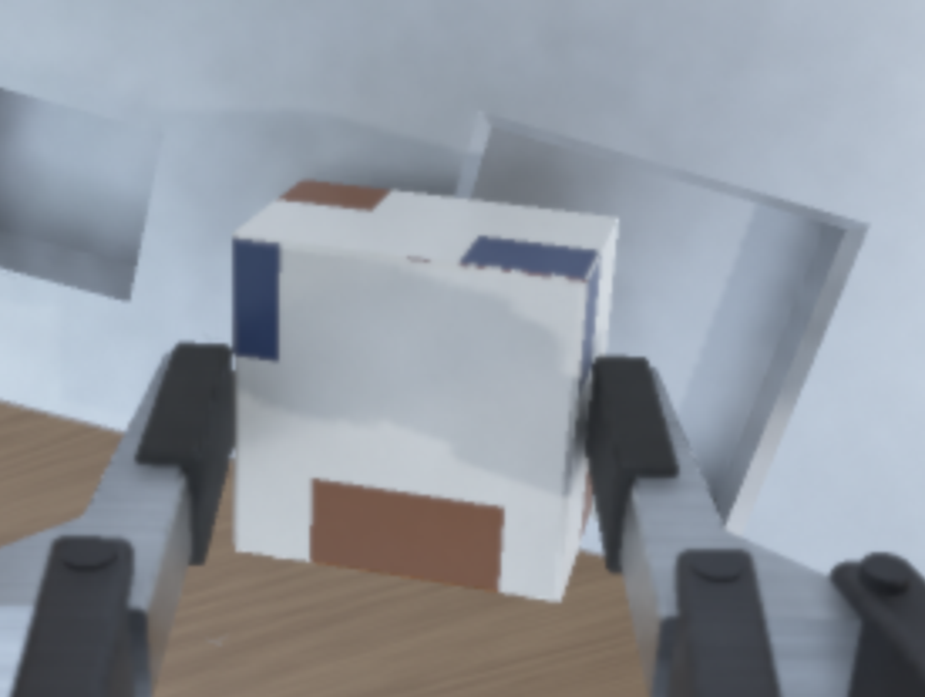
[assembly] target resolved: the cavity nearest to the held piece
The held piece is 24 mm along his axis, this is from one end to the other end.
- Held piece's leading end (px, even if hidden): [451, 346]
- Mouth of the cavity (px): [614, 348]
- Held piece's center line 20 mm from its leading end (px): [409, 409]
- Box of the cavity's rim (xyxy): [395, 131, 849, 540]
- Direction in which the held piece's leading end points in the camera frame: [0.18, -0.36, 0.91]
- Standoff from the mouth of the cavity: 4.5 mm
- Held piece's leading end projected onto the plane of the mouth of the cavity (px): [453, 331]
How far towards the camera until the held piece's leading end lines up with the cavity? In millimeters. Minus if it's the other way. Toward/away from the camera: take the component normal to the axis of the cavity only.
-2.1
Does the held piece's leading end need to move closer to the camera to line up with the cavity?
No
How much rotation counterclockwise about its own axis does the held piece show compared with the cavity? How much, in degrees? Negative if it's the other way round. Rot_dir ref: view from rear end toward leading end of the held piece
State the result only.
13
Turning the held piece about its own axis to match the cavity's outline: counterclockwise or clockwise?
Clockwise
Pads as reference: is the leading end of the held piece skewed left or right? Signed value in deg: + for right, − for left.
15
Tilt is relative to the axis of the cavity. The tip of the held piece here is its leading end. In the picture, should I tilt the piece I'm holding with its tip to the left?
Yes
